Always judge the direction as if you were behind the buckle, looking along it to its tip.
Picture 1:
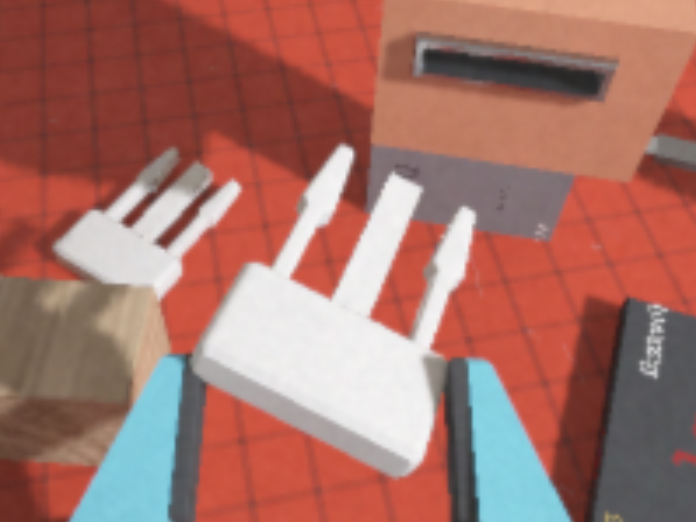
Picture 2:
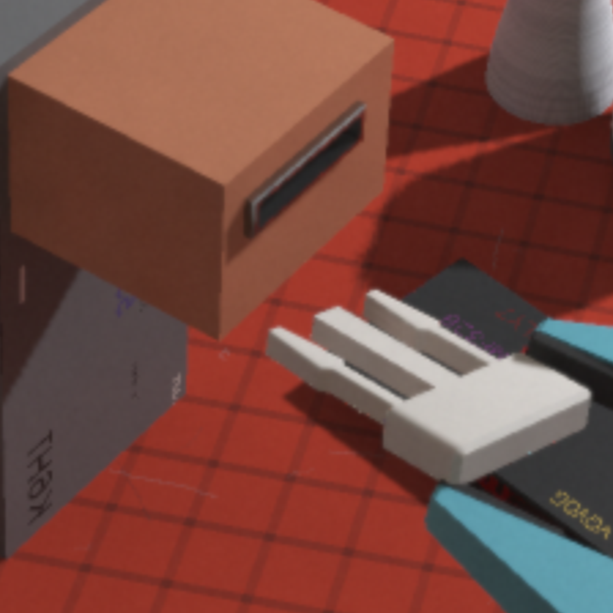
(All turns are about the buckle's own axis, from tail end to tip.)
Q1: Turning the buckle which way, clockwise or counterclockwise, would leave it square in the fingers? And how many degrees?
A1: 18° counterclockwise
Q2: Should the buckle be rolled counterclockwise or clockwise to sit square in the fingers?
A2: counterclockwise
